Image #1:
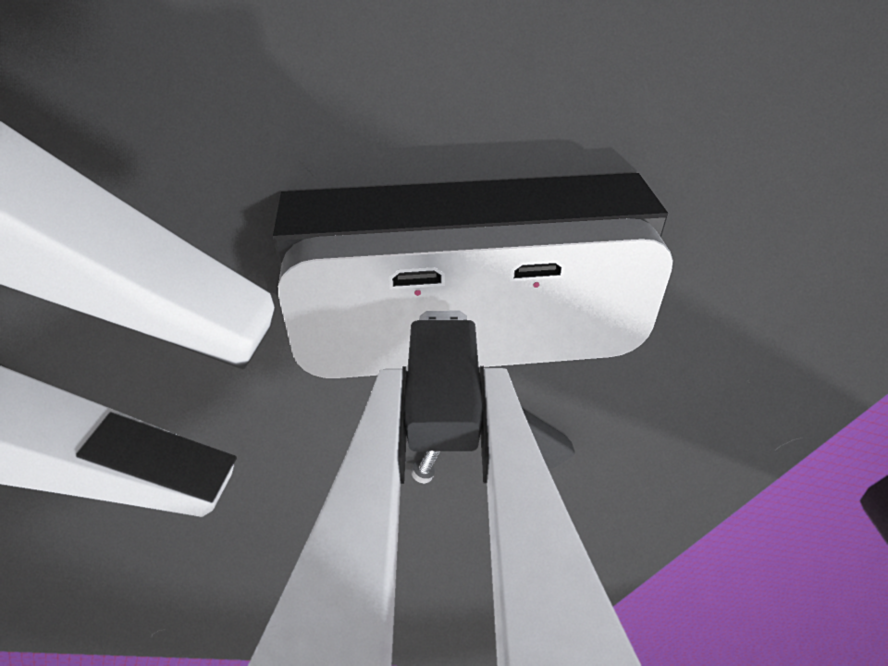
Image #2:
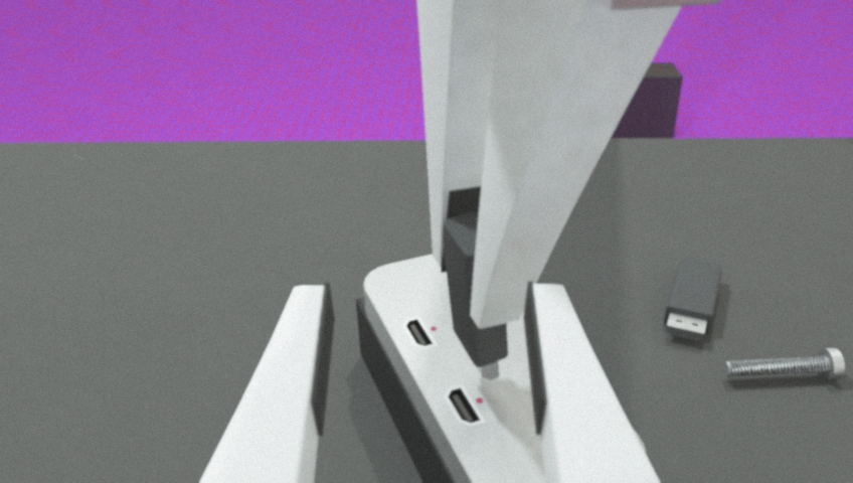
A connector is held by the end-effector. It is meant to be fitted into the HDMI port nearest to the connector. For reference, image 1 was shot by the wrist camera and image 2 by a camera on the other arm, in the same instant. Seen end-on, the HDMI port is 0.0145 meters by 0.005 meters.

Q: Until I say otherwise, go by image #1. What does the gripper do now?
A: Swing the connector's rear end 5° right and 8° away from the camera, pivoting on its tip. Move the connector 6.0 mm left and 9.8 mm towards the camera. Then slide it straight in.
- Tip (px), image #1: [443, 316]
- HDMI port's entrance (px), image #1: [417, 278]
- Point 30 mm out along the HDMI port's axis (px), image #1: [425, 349]
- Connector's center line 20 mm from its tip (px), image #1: [443, 357]
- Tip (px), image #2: [482, 363]
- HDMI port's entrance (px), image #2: [462, 405]
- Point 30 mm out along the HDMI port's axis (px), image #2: [462, 322]
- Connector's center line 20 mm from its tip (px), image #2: [477, 315]
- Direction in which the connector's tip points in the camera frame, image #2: [0.10, 0.76, 0.64]
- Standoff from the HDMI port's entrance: 7.3 mm
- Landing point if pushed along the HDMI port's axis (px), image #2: [481, 382]
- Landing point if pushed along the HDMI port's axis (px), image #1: [440, 300]

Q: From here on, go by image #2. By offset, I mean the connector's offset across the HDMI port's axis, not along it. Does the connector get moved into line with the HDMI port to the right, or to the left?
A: left

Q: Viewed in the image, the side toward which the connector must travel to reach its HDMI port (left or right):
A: Left
